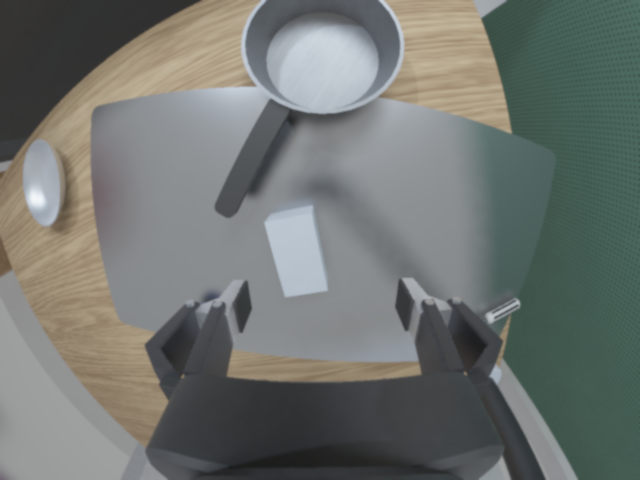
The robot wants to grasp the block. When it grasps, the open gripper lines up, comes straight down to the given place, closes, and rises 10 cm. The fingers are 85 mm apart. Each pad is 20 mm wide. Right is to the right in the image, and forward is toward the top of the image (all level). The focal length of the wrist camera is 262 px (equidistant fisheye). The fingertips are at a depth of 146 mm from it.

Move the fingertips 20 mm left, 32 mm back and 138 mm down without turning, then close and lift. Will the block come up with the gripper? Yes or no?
Yes

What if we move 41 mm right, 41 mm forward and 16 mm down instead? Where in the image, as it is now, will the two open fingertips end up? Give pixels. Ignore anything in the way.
(321, 218) and (458, 218)

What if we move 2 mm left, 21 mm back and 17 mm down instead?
(256, 308) and (382, 307)
